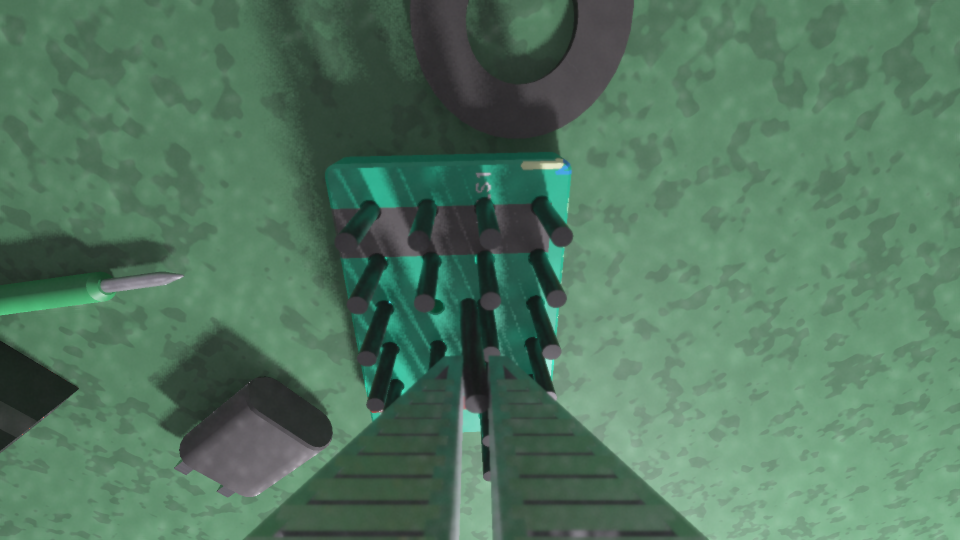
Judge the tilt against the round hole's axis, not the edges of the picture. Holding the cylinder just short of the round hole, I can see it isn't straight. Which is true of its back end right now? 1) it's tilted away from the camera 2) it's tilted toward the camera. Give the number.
1
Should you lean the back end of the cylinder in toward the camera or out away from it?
toward
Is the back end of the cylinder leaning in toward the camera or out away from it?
away
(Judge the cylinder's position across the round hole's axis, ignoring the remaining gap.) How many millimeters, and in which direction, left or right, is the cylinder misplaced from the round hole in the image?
10.7 mm, right
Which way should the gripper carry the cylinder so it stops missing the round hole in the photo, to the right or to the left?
It should carry it to the left.
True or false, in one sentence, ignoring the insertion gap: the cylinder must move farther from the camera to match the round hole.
True, it must move farther from the camera.
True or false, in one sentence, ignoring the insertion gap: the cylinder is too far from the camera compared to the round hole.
False, it is not too far from the camera.
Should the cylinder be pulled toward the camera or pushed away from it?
pushed
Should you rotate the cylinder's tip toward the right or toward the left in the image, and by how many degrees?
Toward the right, 2°
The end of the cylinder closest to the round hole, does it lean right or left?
It leans left.
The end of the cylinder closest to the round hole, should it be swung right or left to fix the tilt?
It should be swung right.
